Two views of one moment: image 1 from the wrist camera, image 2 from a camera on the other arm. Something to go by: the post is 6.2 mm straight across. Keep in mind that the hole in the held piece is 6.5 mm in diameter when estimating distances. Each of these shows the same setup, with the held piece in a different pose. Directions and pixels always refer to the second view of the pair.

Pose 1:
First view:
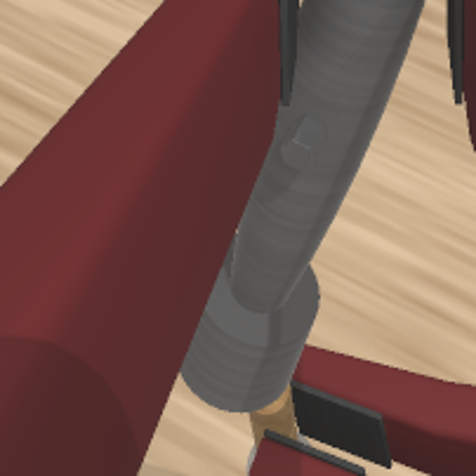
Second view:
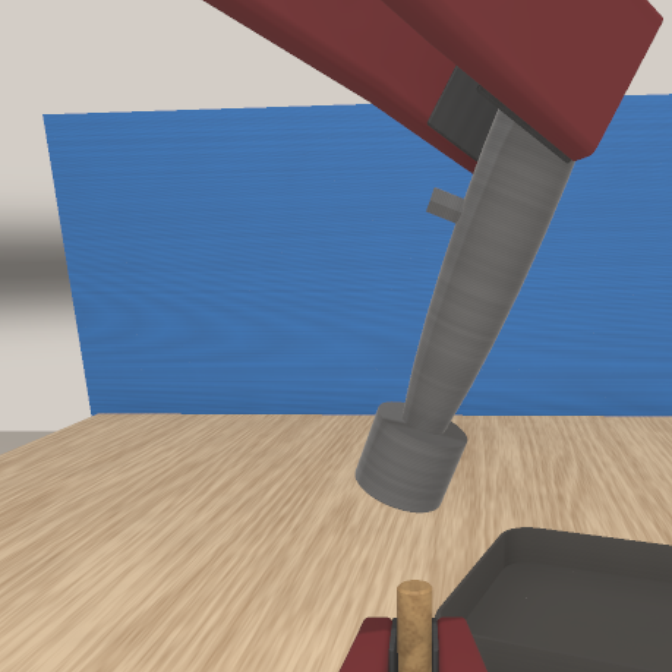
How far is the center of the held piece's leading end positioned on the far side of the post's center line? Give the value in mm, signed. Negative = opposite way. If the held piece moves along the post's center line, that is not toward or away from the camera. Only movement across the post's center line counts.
2

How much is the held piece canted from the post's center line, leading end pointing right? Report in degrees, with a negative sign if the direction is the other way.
-20

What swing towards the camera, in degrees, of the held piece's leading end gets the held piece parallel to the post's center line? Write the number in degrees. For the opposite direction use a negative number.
12

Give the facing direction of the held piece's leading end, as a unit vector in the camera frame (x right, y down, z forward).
[-0.35, 0.84, 0.41]

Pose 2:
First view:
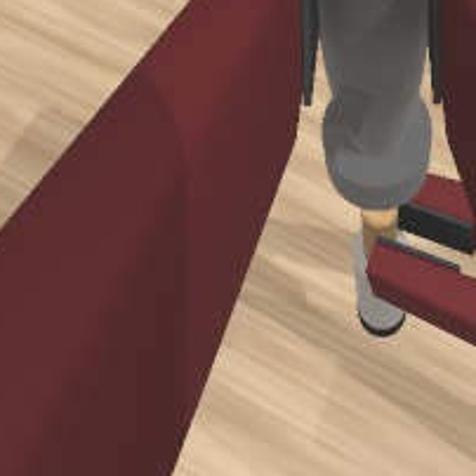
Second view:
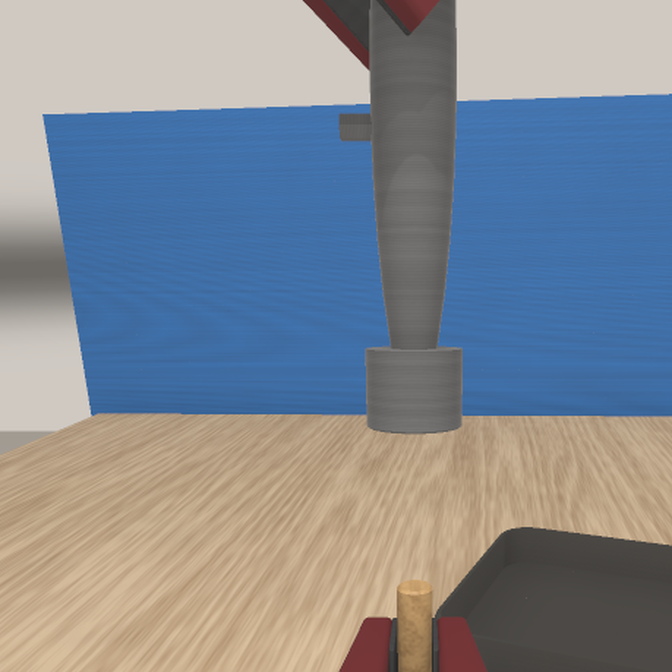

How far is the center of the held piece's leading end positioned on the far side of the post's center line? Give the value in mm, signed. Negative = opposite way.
0

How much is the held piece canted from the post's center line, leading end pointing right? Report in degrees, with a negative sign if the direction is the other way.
0

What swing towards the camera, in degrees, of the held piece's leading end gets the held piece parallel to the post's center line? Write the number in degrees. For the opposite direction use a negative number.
0

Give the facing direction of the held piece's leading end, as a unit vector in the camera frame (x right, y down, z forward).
[0.00, 0.97, 0.25]

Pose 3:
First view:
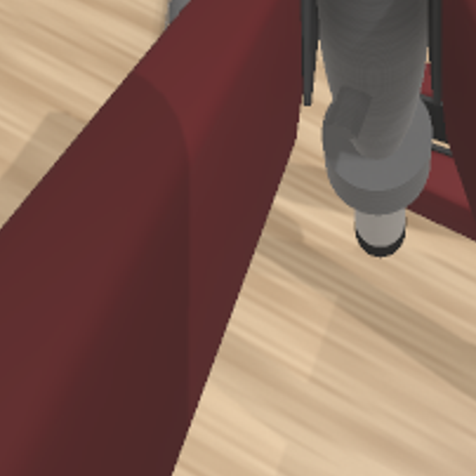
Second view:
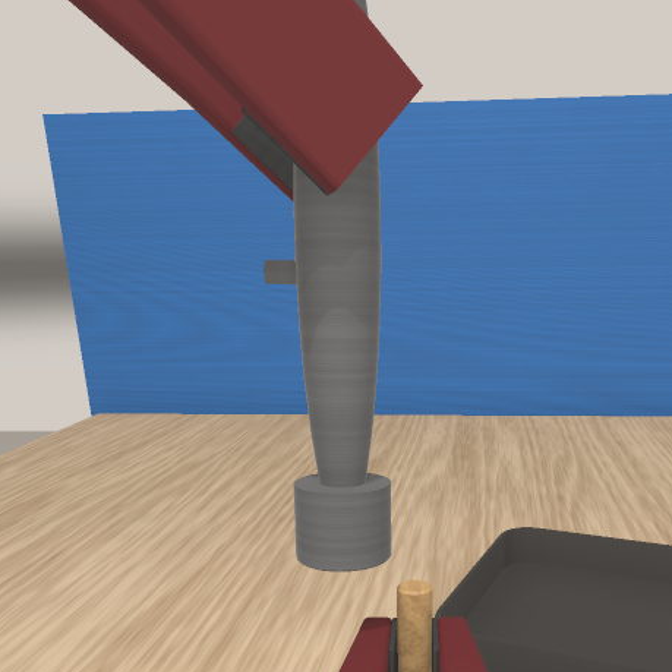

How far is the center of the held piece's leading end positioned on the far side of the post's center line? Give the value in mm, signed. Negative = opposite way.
-4

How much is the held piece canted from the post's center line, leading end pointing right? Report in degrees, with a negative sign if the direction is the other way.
0

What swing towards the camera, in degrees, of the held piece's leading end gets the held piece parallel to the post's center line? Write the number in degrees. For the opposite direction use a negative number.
0

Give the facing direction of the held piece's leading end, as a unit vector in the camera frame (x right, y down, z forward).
[-0.01, 0.97, 0.24]

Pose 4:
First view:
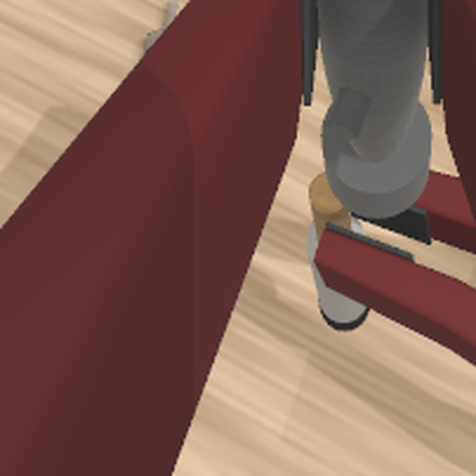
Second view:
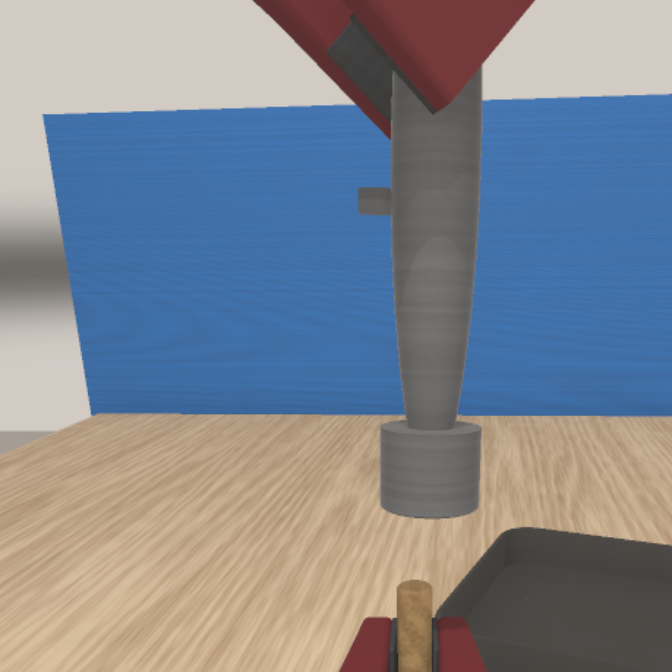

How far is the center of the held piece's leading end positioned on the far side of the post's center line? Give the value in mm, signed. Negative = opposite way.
-7

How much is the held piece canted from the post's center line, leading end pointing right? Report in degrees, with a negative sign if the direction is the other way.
-1

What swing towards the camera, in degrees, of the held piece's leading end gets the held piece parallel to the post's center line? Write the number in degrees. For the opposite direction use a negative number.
0

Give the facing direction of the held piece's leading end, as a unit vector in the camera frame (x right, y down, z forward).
[-0.02, 0.97, 0.24]

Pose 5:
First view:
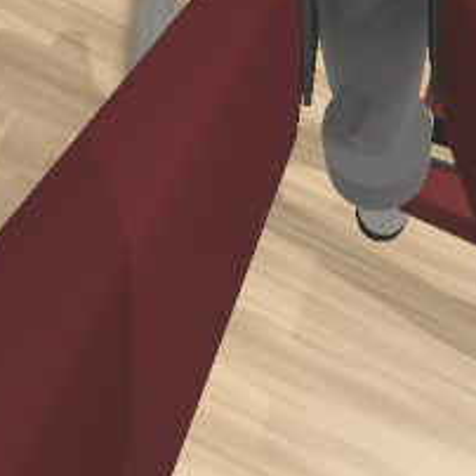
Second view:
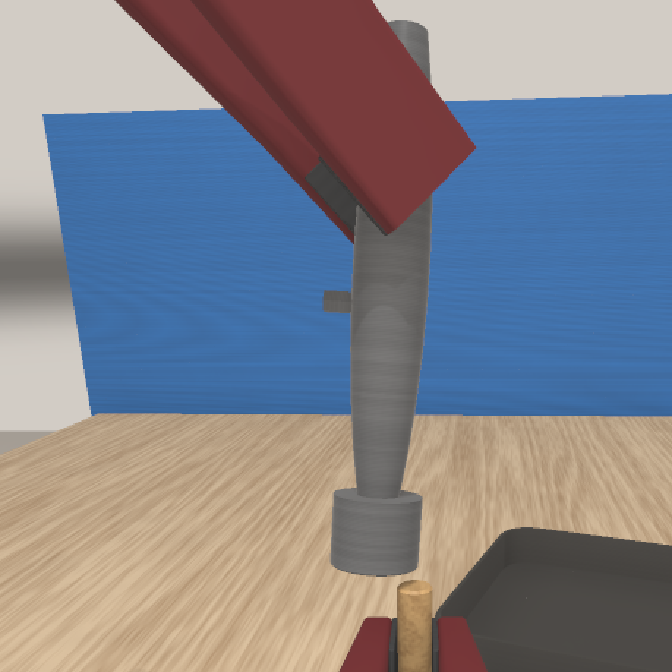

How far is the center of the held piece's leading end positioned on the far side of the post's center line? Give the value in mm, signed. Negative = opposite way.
4

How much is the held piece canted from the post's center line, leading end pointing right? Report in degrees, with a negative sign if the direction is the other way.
-4

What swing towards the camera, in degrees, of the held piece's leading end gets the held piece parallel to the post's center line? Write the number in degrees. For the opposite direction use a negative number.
-5

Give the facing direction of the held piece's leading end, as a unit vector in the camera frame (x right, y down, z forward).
[-0.07, 0.98, 0.16]

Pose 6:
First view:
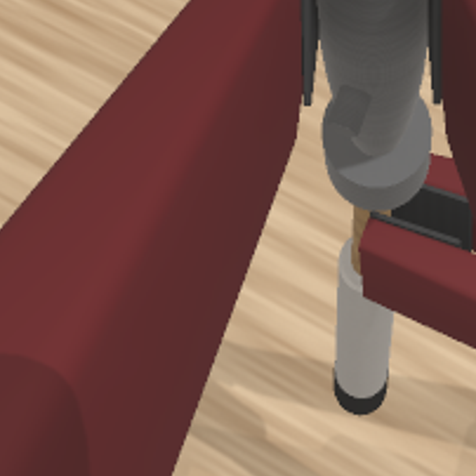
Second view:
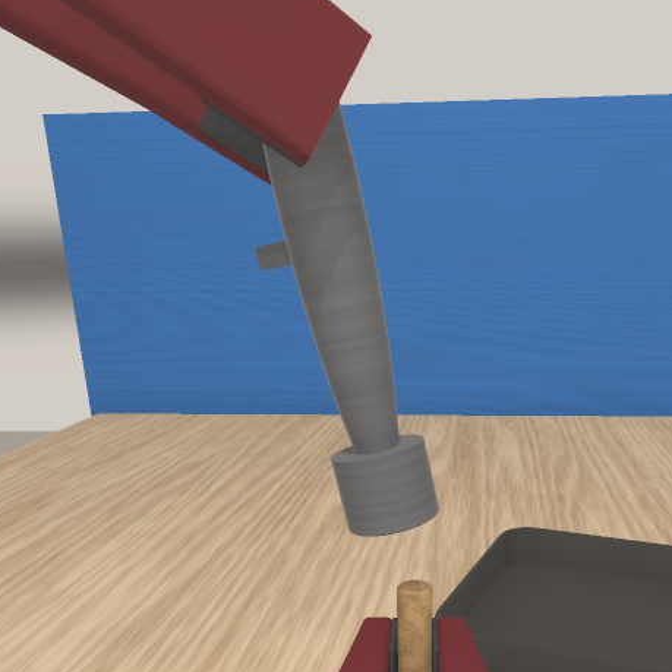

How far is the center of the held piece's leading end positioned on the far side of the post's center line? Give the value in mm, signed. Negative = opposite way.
-1

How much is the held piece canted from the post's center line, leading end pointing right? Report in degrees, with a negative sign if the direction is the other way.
12

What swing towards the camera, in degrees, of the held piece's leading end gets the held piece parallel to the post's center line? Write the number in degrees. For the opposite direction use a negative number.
1

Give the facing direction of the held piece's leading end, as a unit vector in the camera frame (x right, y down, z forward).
[0.21, 0.94, 0.27]
